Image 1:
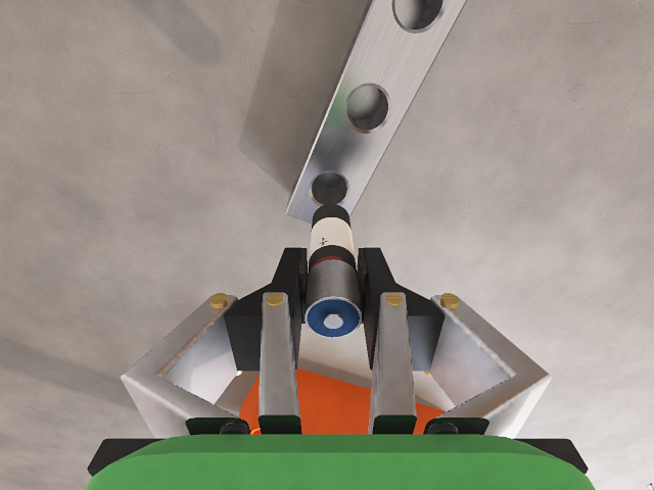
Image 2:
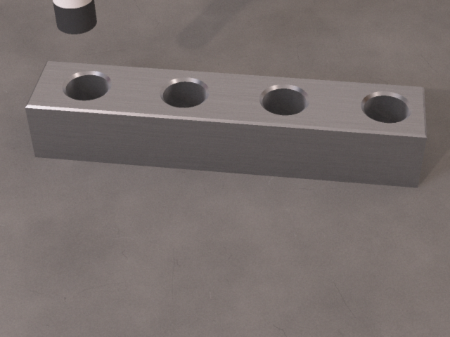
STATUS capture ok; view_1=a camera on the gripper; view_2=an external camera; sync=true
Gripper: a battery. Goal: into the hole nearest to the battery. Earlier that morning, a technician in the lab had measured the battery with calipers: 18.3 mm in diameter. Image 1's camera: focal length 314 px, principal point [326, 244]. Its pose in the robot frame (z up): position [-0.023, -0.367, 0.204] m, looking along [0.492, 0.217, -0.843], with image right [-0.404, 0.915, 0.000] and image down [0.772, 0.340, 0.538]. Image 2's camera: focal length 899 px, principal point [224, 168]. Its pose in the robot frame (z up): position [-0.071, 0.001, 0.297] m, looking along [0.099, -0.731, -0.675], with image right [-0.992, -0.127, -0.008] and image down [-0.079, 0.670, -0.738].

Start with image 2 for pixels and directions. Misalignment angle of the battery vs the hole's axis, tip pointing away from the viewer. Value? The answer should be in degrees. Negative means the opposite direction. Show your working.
If it were straight, the battery would be seen about 57° from end-on
It's seen about 57° from end-on
Its tail end leans 57 - 57 = 0°
=> 0
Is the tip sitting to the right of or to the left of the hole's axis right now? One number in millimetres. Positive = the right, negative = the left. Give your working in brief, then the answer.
Tip at [77, 23], hole at [87, 85]
Gap along the axis ≈ 35.9 mm
Pushed straight in, it lands at [85, 86]
Its miss has a component of 1.3 px to the left
Scale that way ≈ 2.08 px/mm
Offset = 1.3 / 2.08 = 0.6 mm
=> -0.6
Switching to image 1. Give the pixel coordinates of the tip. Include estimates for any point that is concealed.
[331, 220]
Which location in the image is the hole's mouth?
[329, 190]
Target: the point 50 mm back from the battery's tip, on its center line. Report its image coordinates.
[332, 287]
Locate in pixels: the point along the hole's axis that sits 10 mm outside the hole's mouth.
[329, 197]
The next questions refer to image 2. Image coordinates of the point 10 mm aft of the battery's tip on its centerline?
[74, 4]
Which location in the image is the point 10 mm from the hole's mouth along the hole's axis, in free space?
[84, 68]
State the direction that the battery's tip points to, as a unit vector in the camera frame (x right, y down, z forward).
[0.01, 0.74, 0.68]
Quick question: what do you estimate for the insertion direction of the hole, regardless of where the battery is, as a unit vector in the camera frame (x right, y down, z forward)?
[0.01, 0.74, 0.67]
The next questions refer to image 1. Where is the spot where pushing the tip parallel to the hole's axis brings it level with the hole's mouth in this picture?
[330, 191]
